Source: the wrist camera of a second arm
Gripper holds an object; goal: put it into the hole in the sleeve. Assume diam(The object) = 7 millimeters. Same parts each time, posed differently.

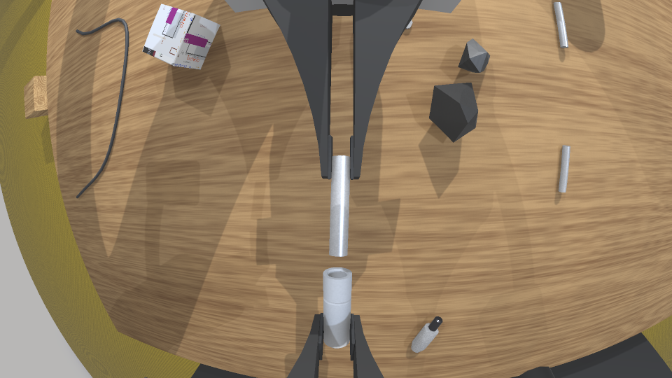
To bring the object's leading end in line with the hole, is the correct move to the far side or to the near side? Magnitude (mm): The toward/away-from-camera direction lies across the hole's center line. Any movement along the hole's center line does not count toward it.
3 mm to the far side
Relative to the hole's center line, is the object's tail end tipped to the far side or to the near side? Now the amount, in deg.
10° to the far side
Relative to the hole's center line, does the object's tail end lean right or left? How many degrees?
1° right
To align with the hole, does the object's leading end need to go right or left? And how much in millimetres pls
0 mm
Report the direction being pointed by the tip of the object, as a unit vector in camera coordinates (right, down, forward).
[-0.03, 1.00, -0.04]

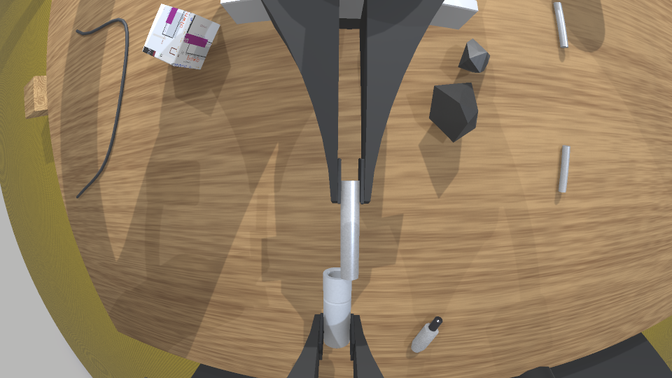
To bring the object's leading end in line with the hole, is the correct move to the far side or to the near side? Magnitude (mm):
4 mm to the far side
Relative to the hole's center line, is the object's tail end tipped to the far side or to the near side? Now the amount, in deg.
5° to the far side
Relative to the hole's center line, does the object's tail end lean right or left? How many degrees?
1° left
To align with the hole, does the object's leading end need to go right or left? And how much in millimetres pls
5 mm left
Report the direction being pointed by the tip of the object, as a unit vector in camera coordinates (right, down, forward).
[0.00, 1.00, 0.05]

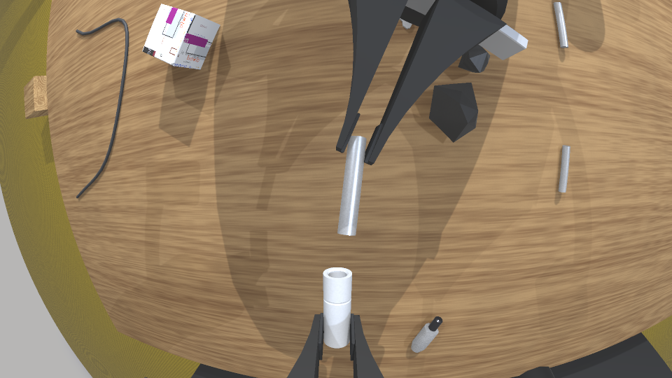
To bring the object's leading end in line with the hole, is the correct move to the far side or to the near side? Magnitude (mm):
1 mm to the far side
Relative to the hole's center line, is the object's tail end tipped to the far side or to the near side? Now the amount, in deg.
12° to the far side
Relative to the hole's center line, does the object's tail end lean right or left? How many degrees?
6° right
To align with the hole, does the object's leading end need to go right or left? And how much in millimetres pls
3 mm left
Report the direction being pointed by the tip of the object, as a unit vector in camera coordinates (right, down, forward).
[-0.12, 0.99, -0.05]
